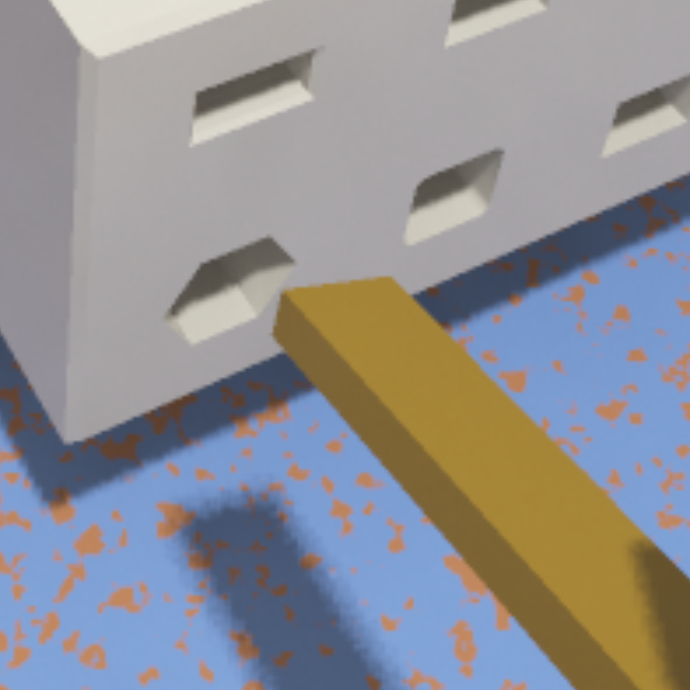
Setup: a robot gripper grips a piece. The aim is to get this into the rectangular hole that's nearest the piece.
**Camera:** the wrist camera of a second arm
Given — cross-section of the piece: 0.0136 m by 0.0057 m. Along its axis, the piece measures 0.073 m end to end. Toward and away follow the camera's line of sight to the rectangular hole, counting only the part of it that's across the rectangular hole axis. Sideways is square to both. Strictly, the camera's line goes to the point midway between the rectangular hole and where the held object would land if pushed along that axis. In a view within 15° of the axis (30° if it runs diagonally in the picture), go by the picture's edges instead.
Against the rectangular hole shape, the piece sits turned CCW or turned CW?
CW
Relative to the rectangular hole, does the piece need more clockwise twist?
No.
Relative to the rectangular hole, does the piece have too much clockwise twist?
Yes.
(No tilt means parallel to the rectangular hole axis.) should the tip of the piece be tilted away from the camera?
no
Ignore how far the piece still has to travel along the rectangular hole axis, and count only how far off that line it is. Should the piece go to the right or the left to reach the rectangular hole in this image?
The right
